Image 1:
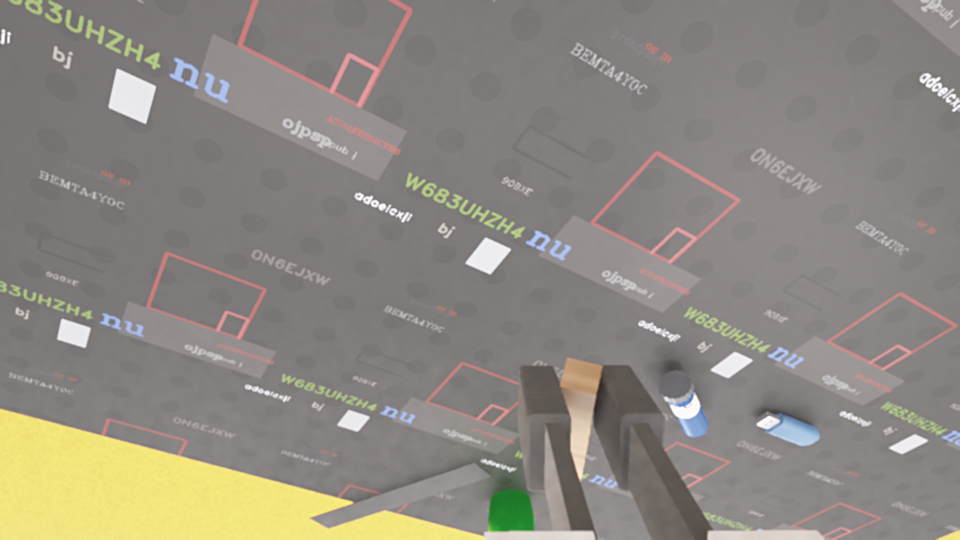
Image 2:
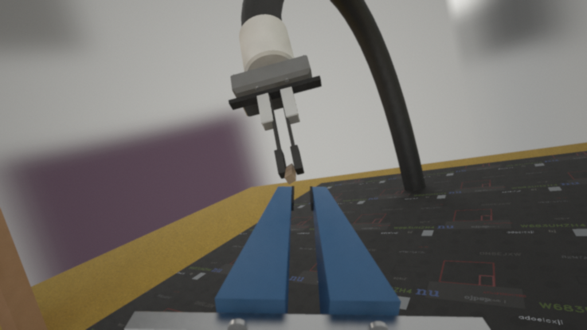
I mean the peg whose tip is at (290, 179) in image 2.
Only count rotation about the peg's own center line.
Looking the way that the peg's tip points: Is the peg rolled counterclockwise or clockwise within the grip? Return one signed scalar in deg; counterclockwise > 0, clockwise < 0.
-18
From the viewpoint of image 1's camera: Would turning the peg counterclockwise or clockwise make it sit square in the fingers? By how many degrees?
counterclockwise, 18°
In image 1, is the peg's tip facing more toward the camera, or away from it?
away
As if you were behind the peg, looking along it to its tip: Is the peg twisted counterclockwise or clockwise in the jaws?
clockwise
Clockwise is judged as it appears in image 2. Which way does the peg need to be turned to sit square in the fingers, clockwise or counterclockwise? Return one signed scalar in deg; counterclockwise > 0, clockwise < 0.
-18
